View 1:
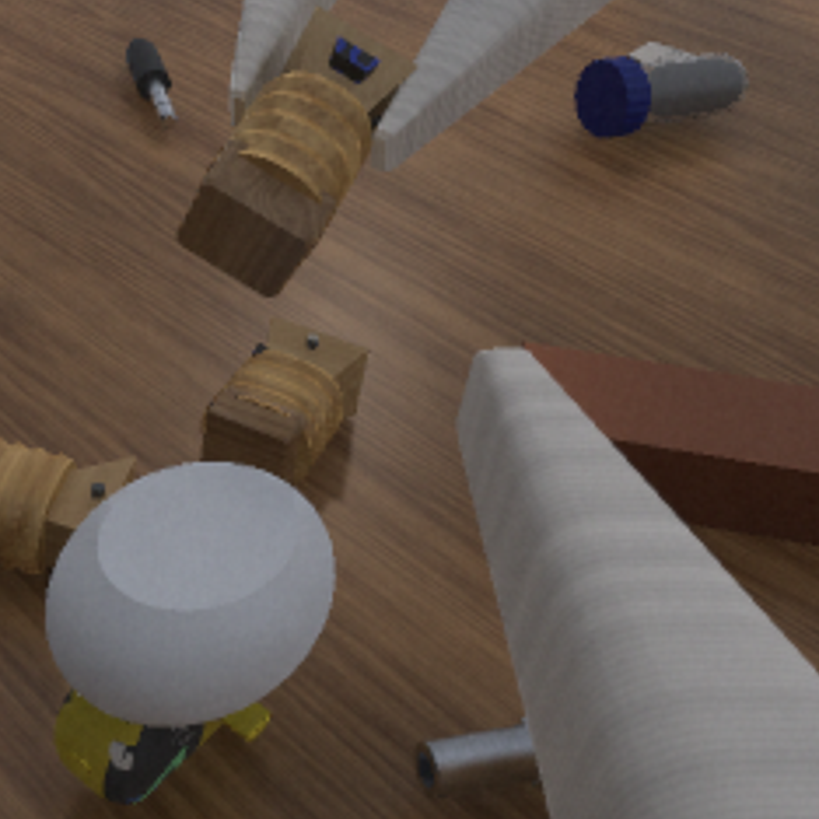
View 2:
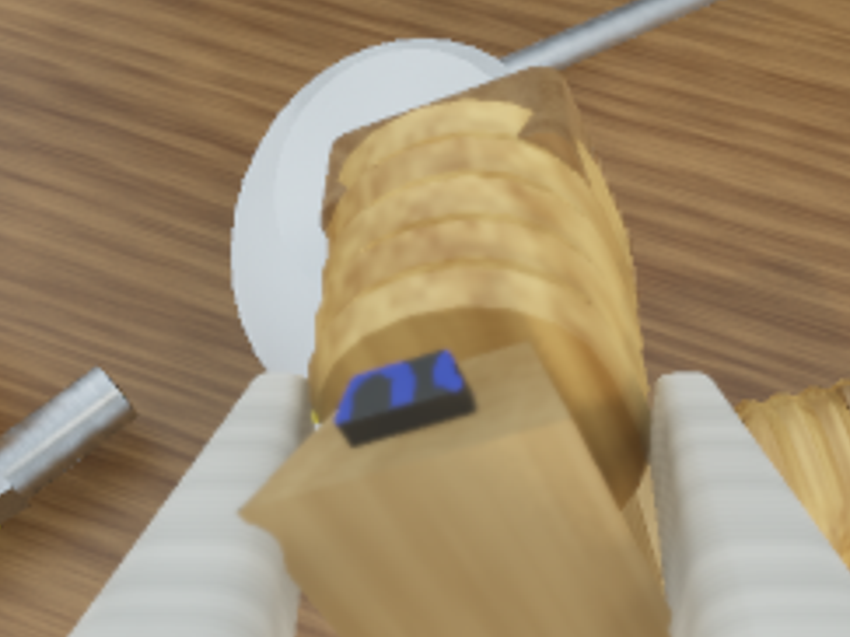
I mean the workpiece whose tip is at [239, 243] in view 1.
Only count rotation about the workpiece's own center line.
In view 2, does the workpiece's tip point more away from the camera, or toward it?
Away
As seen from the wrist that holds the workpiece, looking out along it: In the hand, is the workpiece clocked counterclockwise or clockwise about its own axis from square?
Counterclockwise
